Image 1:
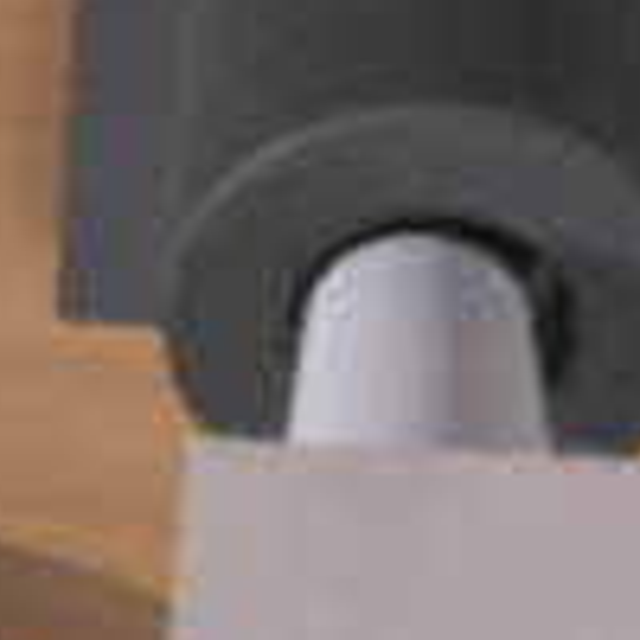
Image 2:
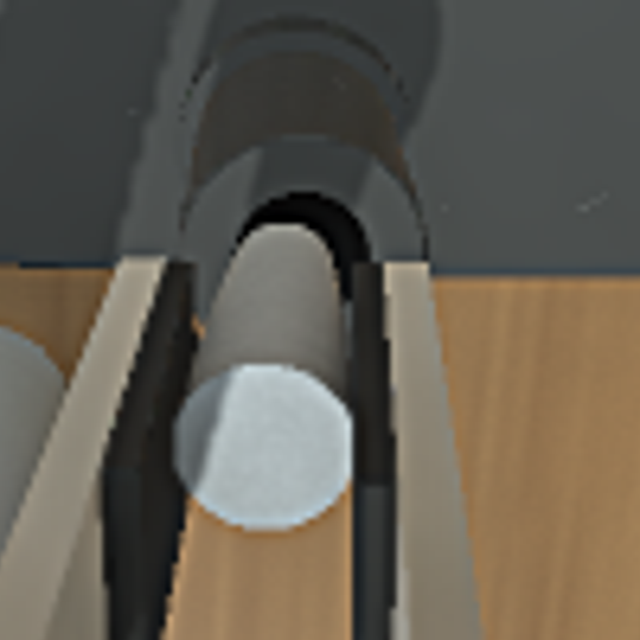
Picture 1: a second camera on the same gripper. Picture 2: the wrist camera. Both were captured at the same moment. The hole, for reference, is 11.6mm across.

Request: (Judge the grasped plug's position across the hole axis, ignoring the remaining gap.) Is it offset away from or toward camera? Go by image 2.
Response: Away
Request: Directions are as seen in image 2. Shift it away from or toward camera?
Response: Toward
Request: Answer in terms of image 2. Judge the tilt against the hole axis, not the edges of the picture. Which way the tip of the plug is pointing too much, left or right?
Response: It points too much to the right.
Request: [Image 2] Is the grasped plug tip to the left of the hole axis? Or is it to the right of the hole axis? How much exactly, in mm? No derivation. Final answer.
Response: 1.7 mm left
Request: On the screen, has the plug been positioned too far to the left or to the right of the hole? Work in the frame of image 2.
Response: It has been positioned too far to the left.
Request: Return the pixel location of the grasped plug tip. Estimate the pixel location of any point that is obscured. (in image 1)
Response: (418, 328)
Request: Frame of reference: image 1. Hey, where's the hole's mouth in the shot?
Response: (432, 331)
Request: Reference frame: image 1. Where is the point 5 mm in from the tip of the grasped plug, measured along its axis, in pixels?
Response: (418, 417)
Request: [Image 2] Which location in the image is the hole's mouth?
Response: (302, 257)
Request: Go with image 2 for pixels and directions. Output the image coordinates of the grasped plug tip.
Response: (283, 271)
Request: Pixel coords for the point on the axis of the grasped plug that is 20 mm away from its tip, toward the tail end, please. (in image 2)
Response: (274, 356)
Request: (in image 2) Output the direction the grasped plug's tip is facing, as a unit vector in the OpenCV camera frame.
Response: [0.01, -0.16, 0.99]
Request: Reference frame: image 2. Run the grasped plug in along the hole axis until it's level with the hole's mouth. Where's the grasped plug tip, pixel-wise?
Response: (283, 264)
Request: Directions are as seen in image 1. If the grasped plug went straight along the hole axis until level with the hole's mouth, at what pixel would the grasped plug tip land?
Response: (418, 297)
